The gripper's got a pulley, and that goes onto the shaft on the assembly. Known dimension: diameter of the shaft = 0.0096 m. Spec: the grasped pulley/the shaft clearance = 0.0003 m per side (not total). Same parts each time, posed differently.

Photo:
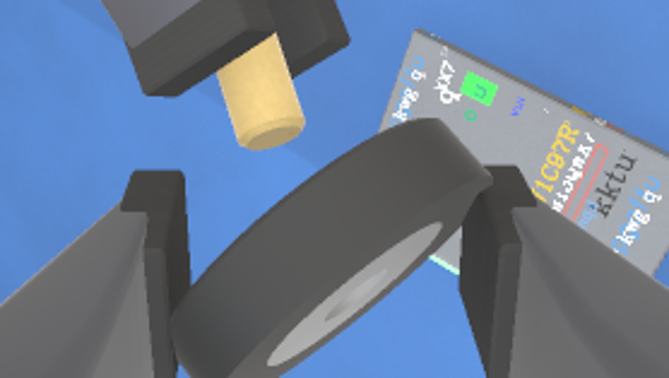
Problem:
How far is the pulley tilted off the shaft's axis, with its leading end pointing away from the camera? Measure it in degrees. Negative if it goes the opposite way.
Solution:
1

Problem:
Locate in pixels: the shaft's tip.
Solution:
(273, 138)

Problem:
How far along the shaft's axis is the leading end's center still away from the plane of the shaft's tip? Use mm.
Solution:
14.4 mm

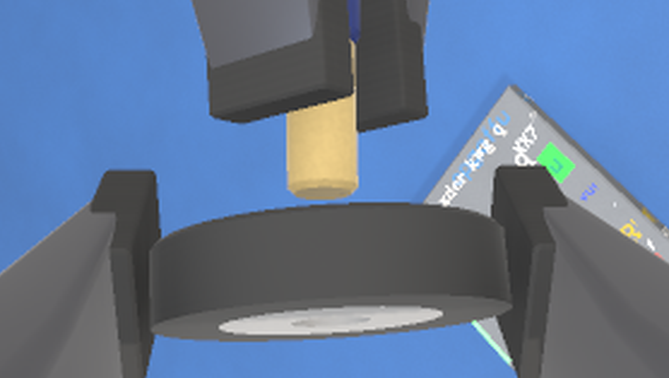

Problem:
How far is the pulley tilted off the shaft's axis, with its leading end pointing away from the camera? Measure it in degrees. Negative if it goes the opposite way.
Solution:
1

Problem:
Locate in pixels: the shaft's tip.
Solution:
(322, 193)

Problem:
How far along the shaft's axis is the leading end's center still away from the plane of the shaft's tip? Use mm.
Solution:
7.2 mm

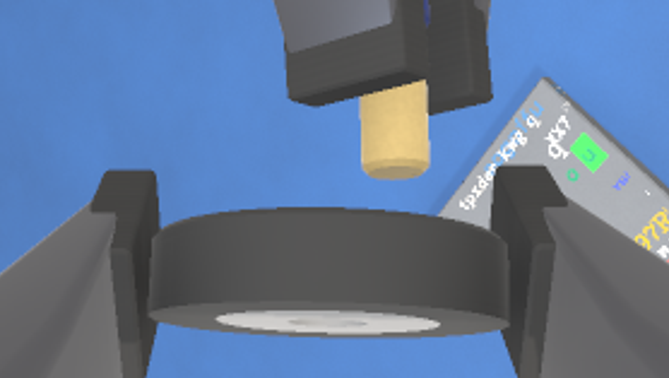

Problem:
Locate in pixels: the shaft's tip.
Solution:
(395, 173)

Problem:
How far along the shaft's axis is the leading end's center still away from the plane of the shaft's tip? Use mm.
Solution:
11.4 mm

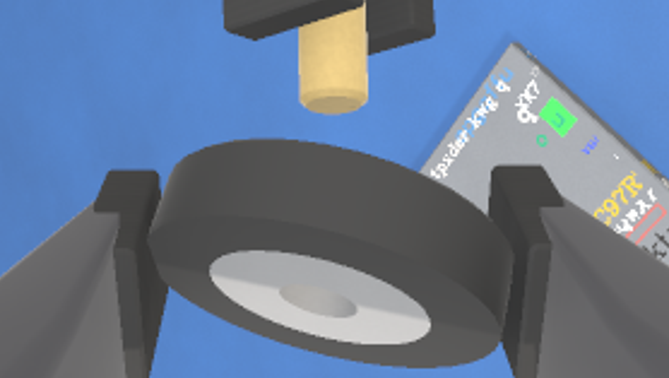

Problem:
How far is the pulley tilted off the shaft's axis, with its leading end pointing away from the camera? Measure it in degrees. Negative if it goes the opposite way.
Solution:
13

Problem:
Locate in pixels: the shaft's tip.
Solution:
(333, 105)

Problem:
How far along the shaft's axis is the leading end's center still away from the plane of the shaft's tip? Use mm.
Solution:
18.3 mm

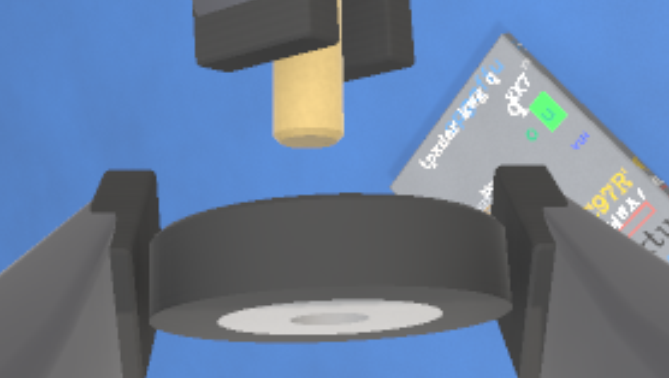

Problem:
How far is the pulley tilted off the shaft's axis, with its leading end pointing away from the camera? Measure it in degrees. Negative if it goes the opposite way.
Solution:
6

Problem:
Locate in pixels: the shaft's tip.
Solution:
(308, 142)

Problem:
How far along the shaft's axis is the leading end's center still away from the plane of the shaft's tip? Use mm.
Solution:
13.8 mm

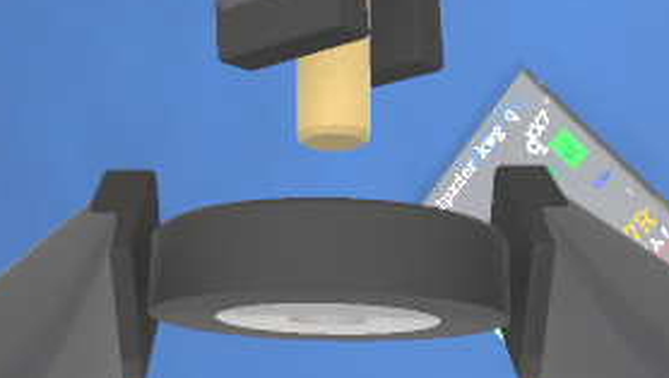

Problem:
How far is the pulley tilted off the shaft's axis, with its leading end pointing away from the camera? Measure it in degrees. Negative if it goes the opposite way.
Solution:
1

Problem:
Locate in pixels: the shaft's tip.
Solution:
(333, 142)

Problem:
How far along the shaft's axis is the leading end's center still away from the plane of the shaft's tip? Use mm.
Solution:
12.3 mm

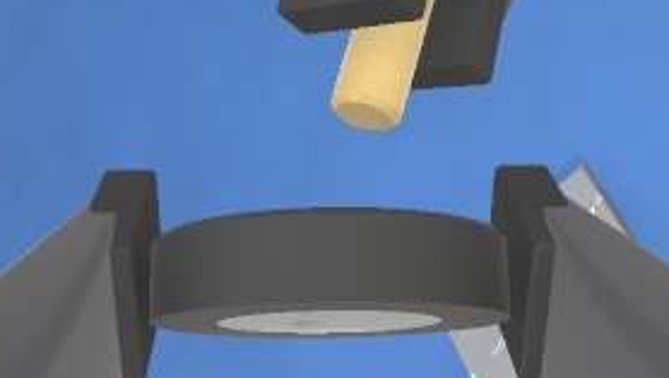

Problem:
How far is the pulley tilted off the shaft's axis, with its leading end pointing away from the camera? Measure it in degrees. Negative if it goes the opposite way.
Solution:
-6

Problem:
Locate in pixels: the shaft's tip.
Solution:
(364, 116)

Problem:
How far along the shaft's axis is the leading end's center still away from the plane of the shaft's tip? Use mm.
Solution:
16.9 mm

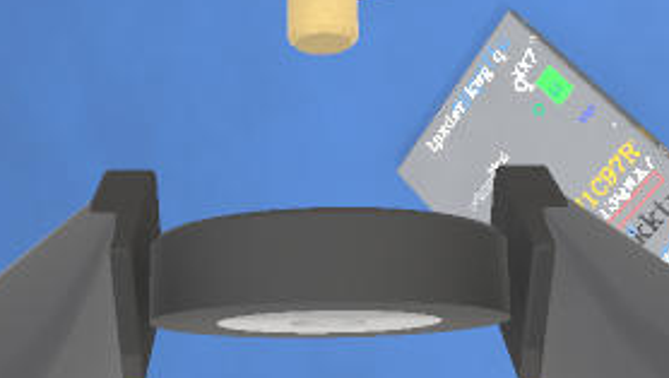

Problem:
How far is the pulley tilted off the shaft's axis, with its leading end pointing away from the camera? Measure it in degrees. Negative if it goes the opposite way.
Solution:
0

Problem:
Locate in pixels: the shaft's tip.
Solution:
(323, 44)

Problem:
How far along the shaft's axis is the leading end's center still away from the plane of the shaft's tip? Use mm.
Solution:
27.5 mm
